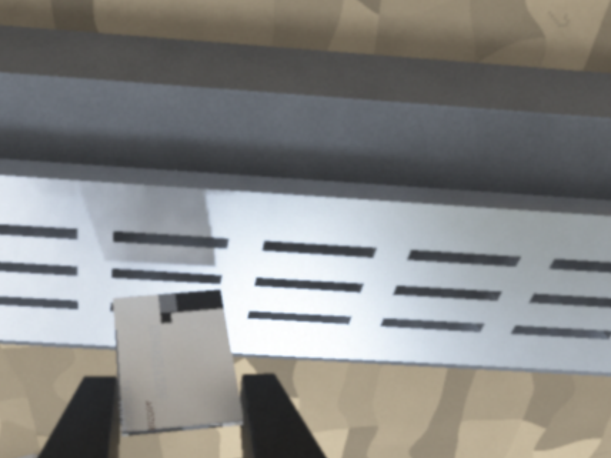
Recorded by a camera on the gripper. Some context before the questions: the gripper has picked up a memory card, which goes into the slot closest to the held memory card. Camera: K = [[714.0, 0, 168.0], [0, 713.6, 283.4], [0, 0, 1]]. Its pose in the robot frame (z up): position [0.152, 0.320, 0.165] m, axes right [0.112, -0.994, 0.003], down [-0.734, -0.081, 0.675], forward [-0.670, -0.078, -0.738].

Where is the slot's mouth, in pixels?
(167, 276)
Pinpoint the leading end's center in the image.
(167, 295)
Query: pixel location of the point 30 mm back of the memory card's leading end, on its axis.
(181, 419)
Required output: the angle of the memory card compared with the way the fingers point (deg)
12°
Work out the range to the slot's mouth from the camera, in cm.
16.1 cm
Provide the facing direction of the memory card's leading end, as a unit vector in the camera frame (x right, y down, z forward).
[-0.10, -0.81, 0.58]
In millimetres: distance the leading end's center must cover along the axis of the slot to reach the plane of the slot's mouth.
5.0 mm
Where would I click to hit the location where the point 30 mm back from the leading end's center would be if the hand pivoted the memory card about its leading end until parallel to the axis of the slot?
(167, 403)
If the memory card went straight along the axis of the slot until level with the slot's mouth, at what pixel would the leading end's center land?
(167, 280)
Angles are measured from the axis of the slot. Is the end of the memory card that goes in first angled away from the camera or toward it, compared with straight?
toward
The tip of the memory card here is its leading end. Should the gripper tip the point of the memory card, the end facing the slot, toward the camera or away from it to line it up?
Away from it
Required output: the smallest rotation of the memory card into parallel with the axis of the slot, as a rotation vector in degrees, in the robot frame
[-7, 11, 0]
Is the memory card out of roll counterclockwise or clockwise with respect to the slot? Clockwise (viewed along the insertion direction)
Counterclockwise
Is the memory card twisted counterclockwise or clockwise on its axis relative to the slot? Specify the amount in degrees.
Counterclockwise, 6°
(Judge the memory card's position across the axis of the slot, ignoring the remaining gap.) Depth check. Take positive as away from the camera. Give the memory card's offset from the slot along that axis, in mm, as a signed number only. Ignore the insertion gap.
+1.1
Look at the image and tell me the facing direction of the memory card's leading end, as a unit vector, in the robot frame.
[0.19, 0.11, -0.98]
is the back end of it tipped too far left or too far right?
right
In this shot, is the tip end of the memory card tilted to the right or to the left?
It's tilted to the left.
